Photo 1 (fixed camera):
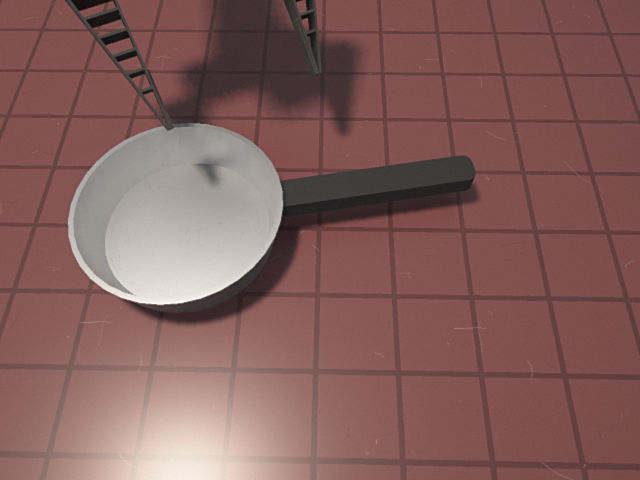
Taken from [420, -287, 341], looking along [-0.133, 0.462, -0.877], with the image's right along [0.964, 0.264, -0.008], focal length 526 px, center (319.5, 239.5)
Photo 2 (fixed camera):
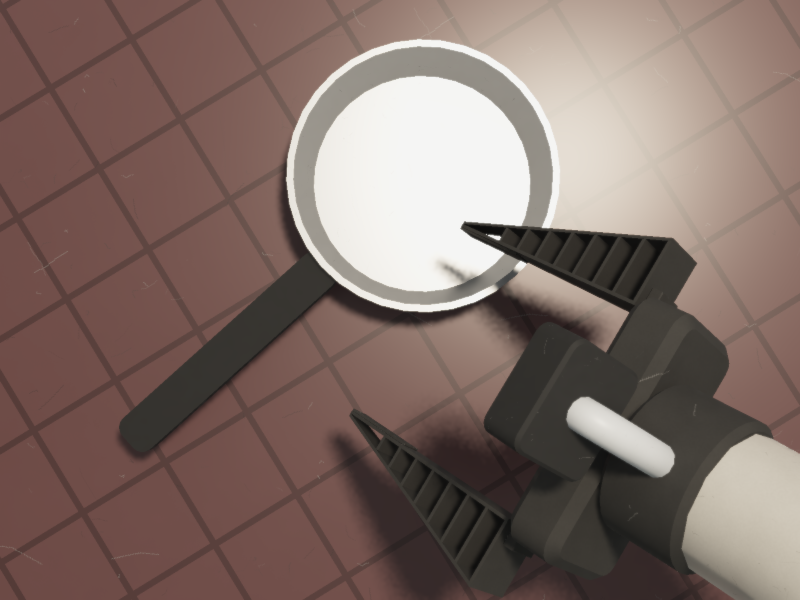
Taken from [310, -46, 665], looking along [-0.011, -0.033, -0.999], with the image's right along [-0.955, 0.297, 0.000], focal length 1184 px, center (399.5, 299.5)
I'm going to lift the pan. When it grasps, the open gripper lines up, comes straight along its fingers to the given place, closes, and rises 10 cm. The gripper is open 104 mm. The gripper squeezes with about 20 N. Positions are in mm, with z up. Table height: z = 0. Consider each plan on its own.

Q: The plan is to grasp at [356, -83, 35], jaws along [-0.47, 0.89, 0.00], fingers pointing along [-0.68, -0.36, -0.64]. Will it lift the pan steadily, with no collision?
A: No

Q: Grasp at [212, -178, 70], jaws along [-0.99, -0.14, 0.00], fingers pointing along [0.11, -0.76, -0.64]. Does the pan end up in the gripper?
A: No
